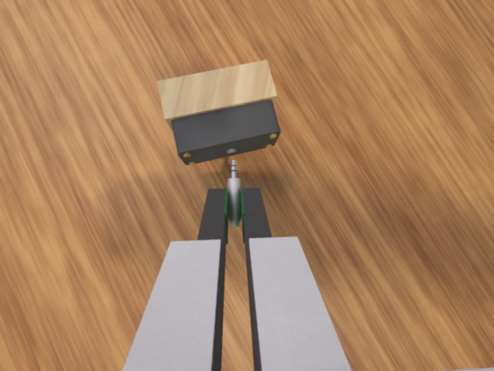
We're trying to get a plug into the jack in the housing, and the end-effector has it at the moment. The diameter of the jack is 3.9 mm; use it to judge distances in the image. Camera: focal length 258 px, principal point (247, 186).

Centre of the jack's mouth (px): (232, 153)
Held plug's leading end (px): (233, 159)
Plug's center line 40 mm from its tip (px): (234, 217)
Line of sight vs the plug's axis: 76°
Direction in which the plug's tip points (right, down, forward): [-0.04, -0.99, 0.15]

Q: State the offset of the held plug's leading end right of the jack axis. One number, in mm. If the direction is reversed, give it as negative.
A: -0.1

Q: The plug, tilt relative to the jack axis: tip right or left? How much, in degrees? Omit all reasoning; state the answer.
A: Right, 12°

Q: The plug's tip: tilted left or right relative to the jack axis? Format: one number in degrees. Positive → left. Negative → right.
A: -12

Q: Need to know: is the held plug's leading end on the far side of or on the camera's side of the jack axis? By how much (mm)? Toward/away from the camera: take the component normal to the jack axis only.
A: Unclear from this view: probably between 12.0 mm to the camera's side and 0.0 mm. A closer look or another angle would help.
